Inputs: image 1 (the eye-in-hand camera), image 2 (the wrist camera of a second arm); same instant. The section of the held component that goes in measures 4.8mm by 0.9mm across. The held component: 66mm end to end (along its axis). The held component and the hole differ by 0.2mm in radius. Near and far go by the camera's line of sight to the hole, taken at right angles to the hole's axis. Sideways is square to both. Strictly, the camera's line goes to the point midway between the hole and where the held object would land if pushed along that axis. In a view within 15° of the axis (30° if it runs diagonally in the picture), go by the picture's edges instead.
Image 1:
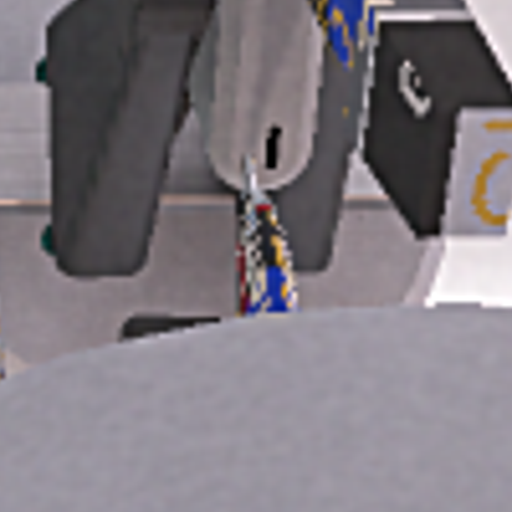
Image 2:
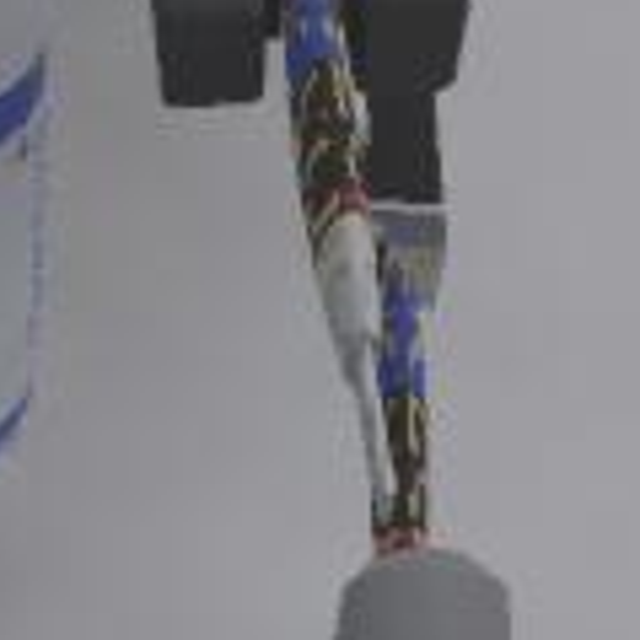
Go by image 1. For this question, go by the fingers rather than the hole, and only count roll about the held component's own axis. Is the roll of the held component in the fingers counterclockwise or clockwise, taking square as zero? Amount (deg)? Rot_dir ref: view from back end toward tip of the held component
Unclear from this view: probably between 20° clockwise and 10° counterclockwise. A closer look or another angle would help.
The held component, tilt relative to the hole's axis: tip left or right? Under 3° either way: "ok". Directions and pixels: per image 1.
right
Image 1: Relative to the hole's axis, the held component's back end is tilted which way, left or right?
left
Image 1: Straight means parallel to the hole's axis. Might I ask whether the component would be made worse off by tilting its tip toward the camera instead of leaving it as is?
No
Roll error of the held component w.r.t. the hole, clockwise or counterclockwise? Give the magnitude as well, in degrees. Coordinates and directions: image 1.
Unclear from this view: probably between 9° clockwise and 21° counterclockwise. A closer look or another angle would help.
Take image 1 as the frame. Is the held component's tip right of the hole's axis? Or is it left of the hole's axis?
left
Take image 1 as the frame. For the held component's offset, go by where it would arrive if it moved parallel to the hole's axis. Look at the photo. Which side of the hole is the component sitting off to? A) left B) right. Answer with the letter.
A
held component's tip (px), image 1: [247, 176]
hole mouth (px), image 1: [272, 147]
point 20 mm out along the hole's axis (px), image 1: [315, 250]
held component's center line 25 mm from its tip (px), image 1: [263, 285]
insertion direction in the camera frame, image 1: [-0.08, -0.42, 0.90]
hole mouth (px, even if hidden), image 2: [435, 570]
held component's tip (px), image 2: [386, 508]
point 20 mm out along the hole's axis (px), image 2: [431, 304]
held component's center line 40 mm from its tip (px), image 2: [312, 65]
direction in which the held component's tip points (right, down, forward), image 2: [0.08, 0.83, -0.55]
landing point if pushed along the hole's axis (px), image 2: [387, 562]
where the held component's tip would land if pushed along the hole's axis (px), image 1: [240, 158]
